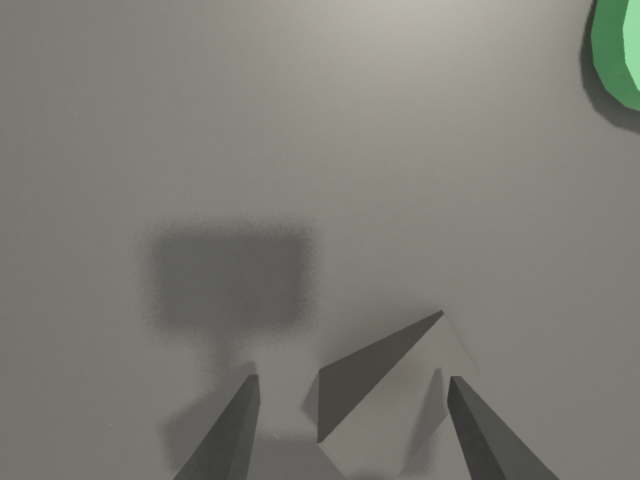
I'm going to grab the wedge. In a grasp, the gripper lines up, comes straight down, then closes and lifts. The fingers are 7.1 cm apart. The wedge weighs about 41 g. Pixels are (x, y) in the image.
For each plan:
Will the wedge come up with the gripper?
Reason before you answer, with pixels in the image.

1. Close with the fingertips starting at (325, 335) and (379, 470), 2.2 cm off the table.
Way in: clear.
The fingers overlap it by 1.6 cm from their tips.
Width at the pads: 3.7 cm
Once gripped, the pads press on it head-on.
Weight: about 41 g
Center of mass: (385, 400), 1.3 cm horizontally from the middle of where it's gripped
The pads can hold that.
Answer: Yes.
